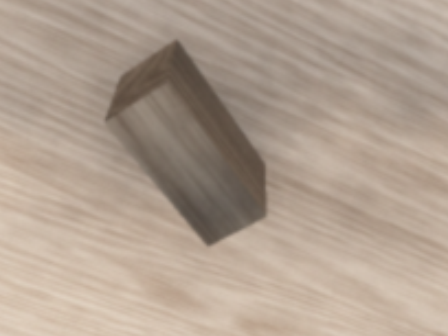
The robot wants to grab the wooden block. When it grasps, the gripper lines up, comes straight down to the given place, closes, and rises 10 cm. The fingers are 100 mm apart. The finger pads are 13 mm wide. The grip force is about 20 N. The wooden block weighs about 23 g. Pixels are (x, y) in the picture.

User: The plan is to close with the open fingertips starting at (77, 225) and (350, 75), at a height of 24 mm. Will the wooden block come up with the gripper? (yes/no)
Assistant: yes
